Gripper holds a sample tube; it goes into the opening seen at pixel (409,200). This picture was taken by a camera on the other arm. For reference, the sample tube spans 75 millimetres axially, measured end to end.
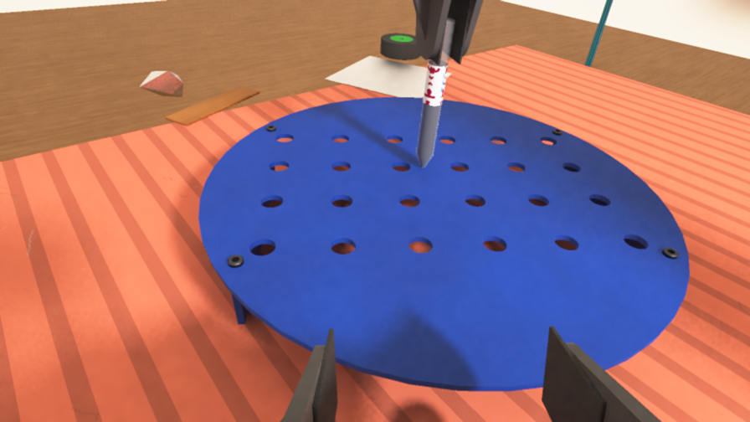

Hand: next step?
Tilt the sample tube's back end 2.2° away from the viewer, pivoting on its lower end. Shift the sample tube 0.44 cm to the left and 3.31 cm toward the viewer. Then guide it straight in.
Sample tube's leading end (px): (422, 167)
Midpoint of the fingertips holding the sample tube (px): (439, 56)
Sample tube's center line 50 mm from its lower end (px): (436, 76)
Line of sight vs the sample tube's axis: 58.1°
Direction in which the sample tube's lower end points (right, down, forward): [-0.07, 0.78, 0.62]

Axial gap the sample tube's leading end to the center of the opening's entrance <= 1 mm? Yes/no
Yes
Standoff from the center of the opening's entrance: 0.02 cm
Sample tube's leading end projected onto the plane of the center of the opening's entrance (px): (422, 167)
